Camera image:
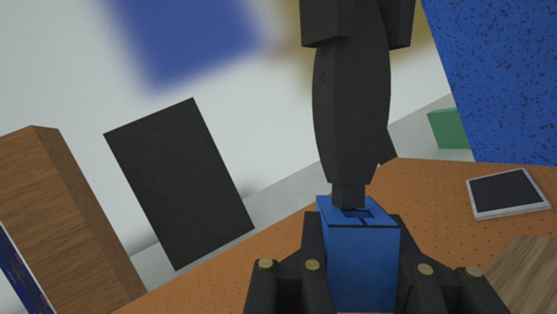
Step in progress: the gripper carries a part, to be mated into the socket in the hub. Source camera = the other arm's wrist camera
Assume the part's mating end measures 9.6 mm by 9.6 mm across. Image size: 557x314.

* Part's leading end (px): (347, 206)
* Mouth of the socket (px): (357, 212)
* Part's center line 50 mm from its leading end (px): (349, 80)
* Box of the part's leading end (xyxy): [332, 204, 364, 208]
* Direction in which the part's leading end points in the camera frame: [-0.01, 1.00, -0.01]
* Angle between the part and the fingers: 8 deg

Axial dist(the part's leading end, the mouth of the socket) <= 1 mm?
Yes
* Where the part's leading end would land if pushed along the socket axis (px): (347, 209)
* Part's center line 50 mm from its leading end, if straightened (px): (353, 77)

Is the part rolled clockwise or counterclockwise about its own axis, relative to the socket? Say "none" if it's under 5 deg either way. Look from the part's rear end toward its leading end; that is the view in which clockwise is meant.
Counterclockwise

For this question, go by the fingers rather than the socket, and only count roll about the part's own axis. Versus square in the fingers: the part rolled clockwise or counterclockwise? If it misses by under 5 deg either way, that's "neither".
Clockwise

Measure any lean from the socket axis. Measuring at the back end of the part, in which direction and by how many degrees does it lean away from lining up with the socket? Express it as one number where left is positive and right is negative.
+2°

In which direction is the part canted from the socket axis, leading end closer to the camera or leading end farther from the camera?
Closer

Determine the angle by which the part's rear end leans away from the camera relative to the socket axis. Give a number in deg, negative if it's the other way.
8
